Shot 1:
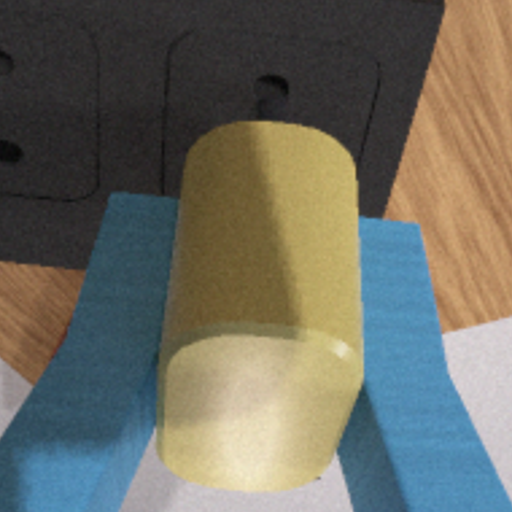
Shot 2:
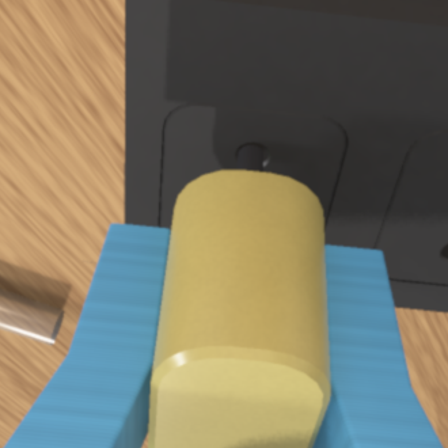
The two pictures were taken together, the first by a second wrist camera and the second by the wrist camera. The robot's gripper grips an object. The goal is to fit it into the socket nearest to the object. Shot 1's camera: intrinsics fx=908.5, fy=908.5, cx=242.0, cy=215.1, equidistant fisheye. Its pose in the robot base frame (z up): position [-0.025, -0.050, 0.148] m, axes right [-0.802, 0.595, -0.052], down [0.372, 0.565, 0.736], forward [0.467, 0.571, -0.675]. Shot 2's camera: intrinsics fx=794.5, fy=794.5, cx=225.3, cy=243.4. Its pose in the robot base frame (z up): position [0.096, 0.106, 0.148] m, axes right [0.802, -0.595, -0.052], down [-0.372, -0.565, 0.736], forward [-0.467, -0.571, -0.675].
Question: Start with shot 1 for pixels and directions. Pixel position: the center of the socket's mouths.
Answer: [263, 136]

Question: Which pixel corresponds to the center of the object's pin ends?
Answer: [265, 148]

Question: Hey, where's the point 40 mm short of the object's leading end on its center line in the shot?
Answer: [254, 363]

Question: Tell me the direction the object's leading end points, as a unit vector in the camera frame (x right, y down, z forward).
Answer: [0.05, -0.74, 0.67]

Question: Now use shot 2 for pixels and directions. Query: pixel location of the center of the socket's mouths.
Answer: [246, 194]

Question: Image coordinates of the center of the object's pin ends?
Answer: [244, 192]

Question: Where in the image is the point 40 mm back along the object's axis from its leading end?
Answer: [235, 381]

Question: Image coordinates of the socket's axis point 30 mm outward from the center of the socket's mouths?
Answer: [240, 327]

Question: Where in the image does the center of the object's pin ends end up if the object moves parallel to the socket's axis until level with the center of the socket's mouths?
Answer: [244, 188]

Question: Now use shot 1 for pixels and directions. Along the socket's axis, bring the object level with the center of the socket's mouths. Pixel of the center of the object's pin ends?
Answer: [265, 143]

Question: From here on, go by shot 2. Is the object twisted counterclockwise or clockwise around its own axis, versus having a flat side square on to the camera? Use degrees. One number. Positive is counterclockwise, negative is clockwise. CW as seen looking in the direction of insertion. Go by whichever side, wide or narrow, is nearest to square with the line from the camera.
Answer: -4

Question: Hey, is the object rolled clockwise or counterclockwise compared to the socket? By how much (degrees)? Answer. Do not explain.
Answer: 0°

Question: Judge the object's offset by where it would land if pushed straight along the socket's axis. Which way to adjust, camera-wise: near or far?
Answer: Far.

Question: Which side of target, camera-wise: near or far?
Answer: Near.

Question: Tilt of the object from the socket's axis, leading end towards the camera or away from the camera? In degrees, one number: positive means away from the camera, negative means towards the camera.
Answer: 0
